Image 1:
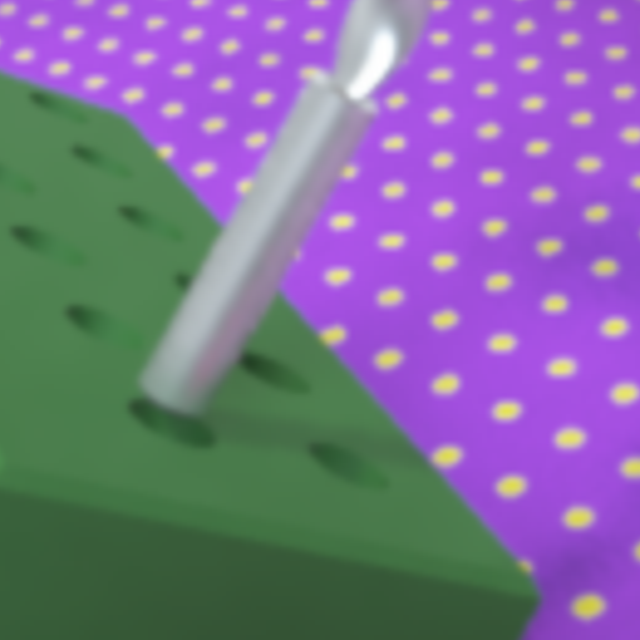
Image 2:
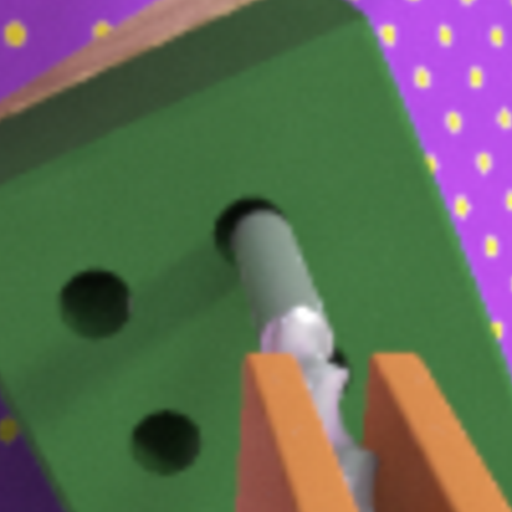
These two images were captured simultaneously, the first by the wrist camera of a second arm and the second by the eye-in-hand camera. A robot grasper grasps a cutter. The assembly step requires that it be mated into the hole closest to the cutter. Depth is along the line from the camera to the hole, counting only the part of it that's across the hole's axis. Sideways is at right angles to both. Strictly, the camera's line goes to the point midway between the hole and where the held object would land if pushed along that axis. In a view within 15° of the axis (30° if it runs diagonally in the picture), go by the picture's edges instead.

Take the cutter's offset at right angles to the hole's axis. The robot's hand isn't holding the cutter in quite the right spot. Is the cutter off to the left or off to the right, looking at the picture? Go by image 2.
It's off to the right.

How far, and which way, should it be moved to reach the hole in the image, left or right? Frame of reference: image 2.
0.7 mm left

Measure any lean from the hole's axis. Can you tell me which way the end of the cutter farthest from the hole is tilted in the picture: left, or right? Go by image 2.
Left

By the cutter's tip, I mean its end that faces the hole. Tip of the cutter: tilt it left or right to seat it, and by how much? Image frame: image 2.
Left by 2°

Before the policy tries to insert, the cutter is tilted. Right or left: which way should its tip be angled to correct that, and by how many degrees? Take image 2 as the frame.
Left, 2 degrees
